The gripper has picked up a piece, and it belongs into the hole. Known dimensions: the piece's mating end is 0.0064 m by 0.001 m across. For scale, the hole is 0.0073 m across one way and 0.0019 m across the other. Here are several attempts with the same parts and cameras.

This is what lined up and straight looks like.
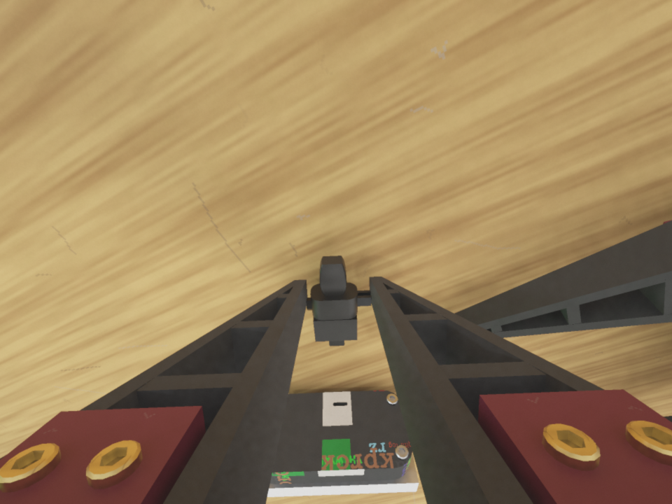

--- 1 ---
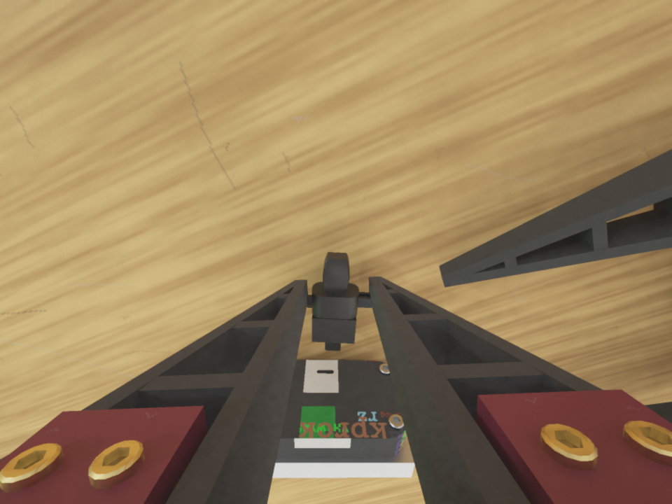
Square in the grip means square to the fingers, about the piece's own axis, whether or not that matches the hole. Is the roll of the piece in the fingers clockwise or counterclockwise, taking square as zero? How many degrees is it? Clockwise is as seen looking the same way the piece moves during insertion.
Clockwise, 2.2 degrees
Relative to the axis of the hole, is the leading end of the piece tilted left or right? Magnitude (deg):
Left, 0.5 degrees
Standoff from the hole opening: 13 mm

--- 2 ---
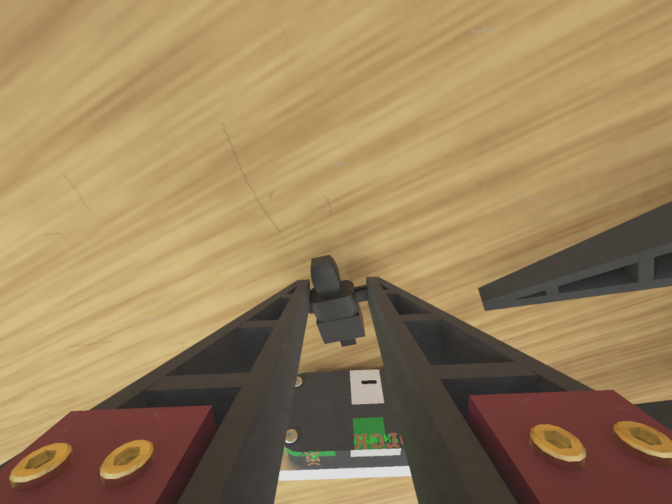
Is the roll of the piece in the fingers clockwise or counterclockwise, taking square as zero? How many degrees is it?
Clockwise, 0.1 degrees
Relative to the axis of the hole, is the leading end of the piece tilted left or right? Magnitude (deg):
Right, 12.1 degrees
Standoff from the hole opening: 27 mm

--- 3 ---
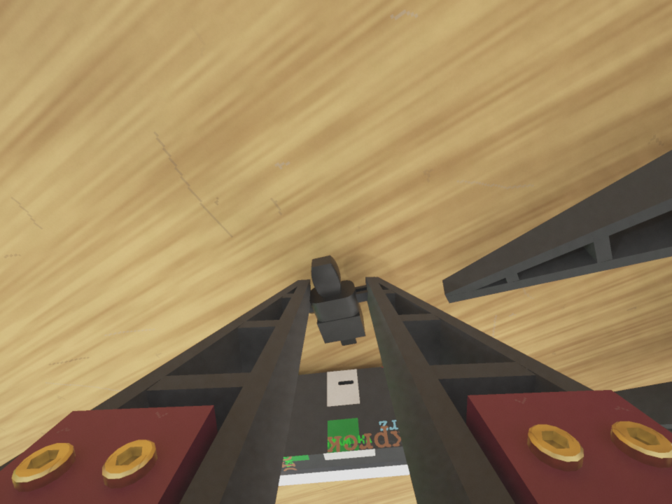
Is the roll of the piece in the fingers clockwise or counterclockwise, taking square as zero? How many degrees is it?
0.0 degrees
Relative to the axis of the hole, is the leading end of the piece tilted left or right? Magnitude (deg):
Right, 7.4 degrees
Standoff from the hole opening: 25 mm

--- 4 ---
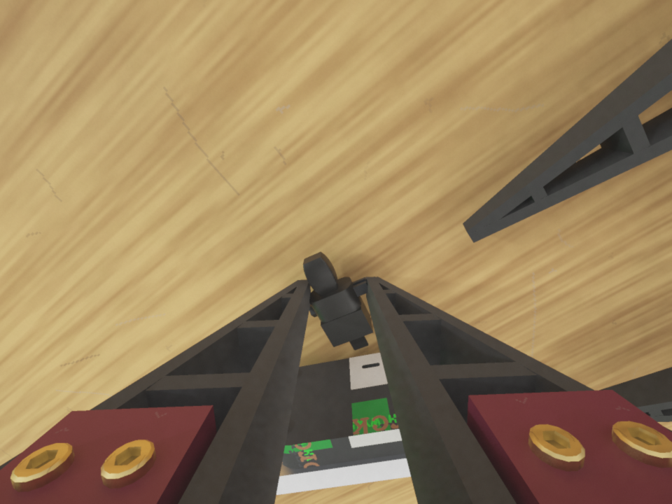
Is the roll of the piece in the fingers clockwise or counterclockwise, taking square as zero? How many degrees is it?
Clockwise, 0.7 degrees
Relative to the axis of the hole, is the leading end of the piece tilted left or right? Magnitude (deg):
Right, 12.5 degrees
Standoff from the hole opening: 8 mm

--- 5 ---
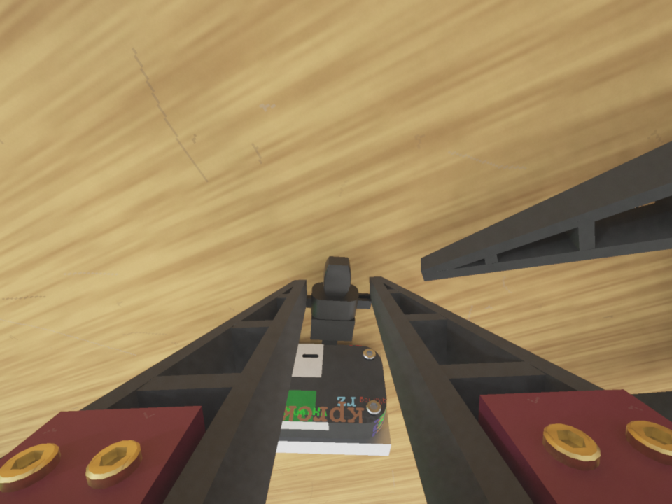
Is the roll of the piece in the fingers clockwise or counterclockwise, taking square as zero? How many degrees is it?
Clockwise, 0.1 degrees
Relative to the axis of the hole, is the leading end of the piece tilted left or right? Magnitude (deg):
Left, 4.6 degrees
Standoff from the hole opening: 10 mm

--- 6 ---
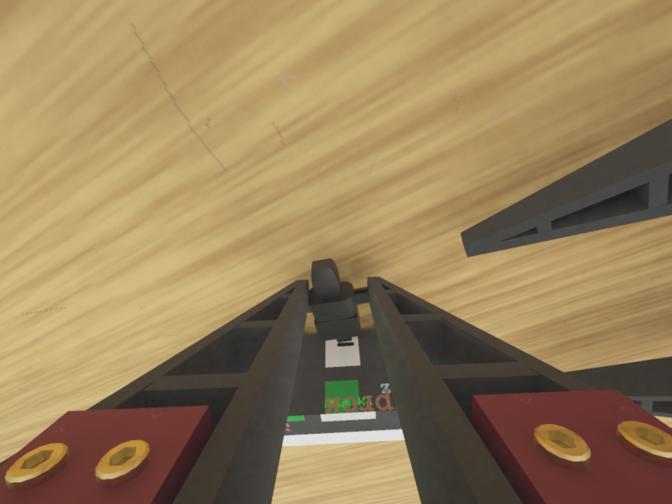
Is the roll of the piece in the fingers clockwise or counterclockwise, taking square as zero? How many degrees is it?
Counterclockwise, 0.1 degrees
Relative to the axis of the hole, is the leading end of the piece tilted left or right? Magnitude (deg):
Right, 7.2 degrees
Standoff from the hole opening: 3 mm
